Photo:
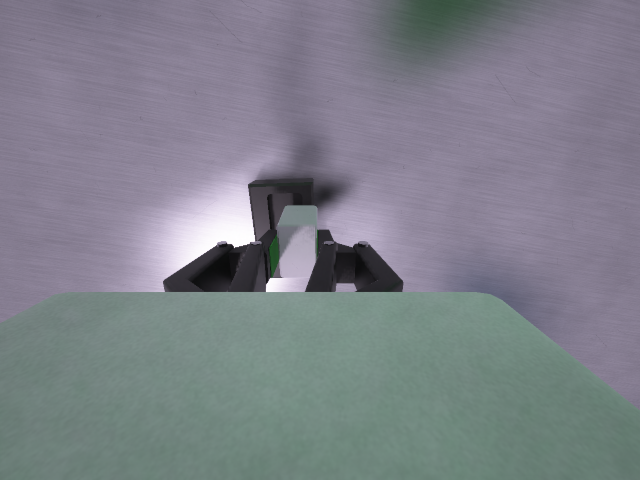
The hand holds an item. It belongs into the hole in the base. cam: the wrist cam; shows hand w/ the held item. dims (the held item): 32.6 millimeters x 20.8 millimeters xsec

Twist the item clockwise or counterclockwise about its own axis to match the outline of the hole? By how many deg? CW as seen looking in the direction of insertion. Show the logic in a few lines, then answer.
Across its leading end, its midline runs from (287, 229) to (316, 229)
Matched to the hole, that would run from (287, 229) to (316, 228)
So it's rolled about 2° clockwise
Answer: 2° counterclockwise

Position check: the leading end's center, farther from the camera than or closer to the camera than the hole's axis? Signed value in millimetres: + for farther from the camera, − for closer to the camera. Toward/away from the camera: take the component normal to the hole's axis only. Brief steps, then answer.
Leading end at (301, 229), hole at (286, 219)
Gap along the axis ≈ 4.4 mm
Pushed straight in, it lands at (301, 227)
Its miss has a component of 4.0 px farther from the camera
Scale that way ≈ 1.44 px/mm
Offset = 4.0 / 1.44 = 2.8 mm
Answer: 2.8

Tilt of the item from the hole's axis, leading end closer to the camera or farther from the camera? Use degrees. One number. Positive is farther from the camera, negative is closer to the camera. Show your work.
Leading end at (301, 229)
30 mm back along its center line: (298, 250)
If it were straight, that would be at (299, 245)
The difference has a component of 4.9 px farther from the camera
At about 1.7 px/mm, that's 4.9 / 1.7 = 2.9 mm
Its tail end leans asin(2.9 / 30) = 6° that way, so its leading end points closer to the camera
Answer: -6
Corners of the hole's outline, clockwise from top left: (266, 194), (302, 192), (304, 243), (271, 244)
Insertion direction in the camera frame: [-0.03, -0.34, 0.94]
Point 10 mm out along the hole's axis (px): (284, 223)
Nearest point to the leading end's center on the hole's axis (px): (285, 221)
